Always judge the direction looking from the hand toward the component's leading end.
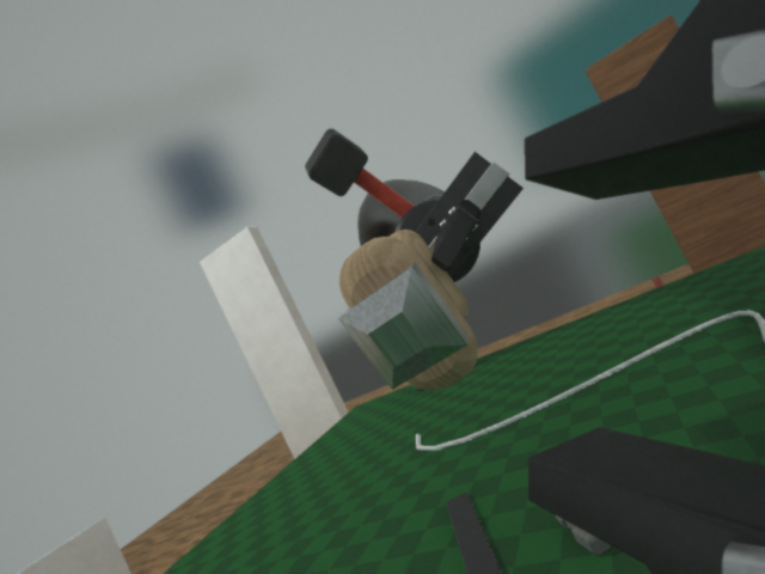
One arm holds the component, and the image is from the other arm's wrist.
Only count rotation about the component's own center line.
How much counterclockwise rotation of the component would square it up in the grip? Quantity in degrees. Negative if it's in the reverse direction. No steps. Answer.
-17.6
